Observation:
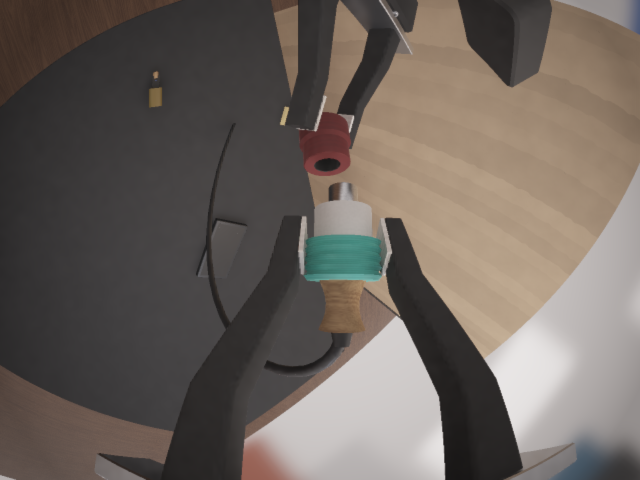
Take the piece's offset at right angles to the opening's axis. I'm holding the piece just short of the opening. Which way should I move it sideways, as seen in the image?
Left.
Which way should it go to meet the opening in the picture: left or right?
Left
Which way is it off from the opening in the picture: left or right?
Right
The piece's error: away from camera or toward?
Toward the camera.
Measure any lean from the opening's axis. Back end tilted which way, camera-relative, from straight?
Away from the camera.
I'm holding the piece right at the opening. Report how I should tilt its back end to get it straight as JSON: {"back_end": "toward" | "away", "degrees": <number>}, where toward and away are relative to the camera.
{"back_end": "toward", "degrees": 2}
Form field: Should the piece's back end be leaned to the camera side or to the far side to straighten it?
The back end should be leaned 2° to the camera side.
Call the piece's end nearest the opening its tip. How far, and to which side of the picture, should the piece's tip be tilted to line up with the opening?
6° to the left
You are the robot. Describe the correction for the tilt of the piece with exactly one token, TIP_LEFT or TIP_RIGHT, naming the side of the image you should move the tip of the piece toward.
TIP_LEFT
